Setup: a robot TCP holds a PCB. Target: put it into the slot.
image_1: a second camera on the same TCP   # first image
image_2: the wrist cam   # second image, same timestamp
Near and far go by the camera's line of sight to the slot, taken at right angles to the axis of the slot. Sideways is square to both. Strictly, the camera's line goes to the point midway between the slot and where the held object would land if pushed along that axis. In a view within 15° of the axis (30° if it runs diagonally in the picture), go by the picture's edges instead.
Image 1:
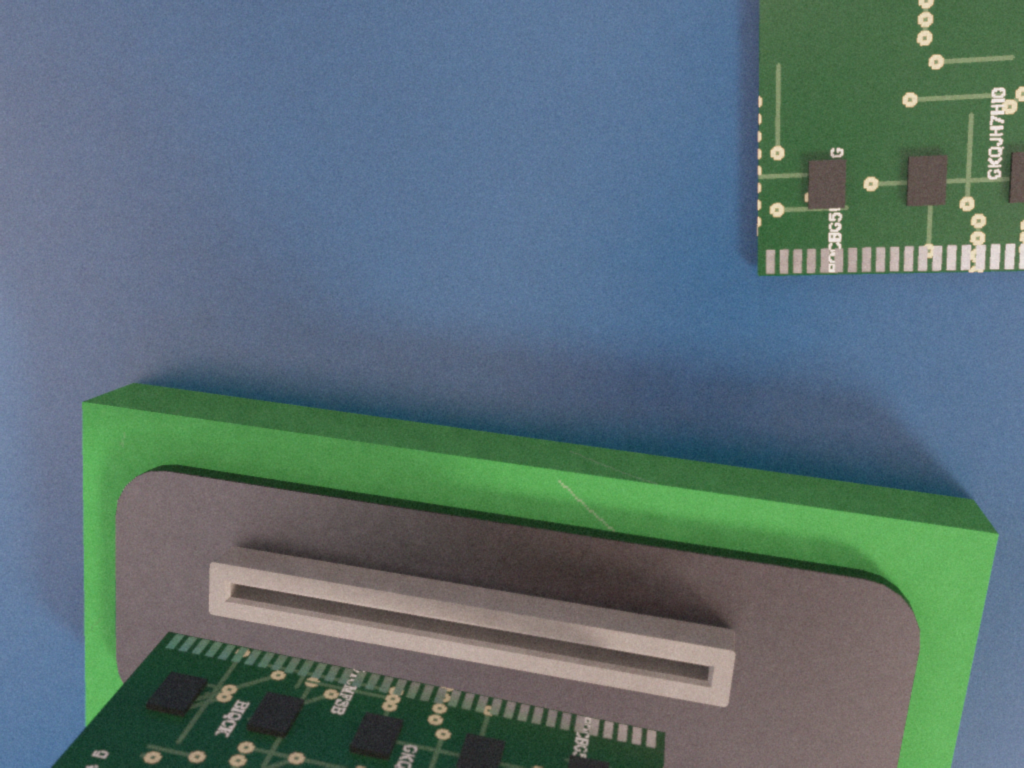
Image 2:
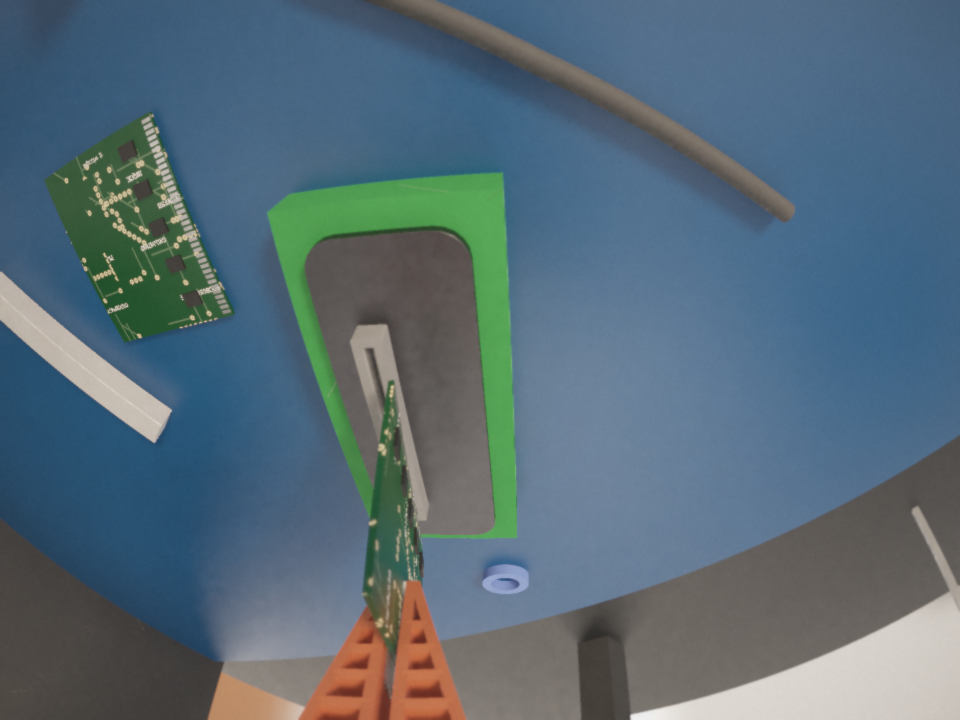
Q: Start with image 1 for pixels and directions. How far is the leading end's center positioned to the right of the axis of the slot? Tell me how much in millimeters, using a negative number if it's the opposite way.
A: -2.2
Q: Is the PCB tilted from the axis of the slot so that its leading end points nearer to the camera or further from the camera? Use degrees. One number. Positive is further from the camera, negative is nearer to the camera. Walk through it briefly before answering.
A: Leading end at (409, 684)
10 mm back along its center line: (390, 728)
If it were straight, that would be at (387, 720)
The difference has a component of 5.6 px further from the camera
At about 6.37 px/mm, that's 5.6 / 6.37 = 0.9 mm
Its back end leans asin(0.9 / 10) = 5° that way, so its leading end points nearer to the camera
Answer: -5
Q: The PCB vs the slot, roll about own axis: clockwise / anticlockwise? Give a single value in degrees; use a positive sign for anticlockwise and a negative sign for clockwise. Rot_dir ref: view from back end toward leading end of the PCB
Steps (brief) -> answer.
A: Across its leading end, its midline runs from (179, 637) to (653, 733)
Matched to the slot, that would run from (179, 647) to (655, 723)
So it's rolled about 3° clockwise
Answer: -3
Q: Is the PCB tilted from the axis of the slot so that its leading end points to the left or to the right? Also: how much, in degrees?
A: Left, 5°
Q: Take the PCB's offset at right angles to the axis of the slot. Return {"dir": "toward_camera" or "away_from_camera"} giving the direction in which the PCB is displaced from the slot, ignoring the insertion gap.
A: {"dir": "away_from_camera"}
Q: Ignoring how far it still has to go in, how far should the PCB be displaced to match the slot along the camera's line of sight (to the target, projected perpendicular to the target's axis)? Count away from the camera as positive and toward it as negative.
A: -6.5 mm
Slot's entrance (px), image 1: (458, 631)
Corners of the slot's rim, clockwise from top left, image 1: (233, 585), (703, 667), (701, 682), (233, 599)
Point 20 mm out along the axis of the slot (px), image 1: (420, 698)
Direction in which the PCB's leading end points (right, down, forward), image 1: [0.16, -0.32, 0.93]
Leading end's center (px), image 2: (407, 477)
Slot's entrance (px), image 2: (393, 446)
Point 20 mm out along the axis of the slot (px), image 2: (381, 496)
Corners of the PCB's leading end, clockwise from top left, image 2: (389, 384), (395, 384), (422, 542), (418, 542)
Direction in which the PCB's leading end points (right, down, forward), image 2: [-0.07, -0.56, 0.83]
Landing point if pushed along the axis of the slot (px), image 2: (411, 456)
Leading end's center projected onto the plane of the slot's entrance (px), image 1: (426, 656)
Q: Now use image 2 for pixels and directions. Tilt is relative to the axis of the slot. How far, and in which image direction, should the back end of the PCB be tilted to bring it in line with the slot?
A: 5° to the left
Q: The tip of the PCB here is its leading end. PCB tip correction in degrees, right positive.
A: 5
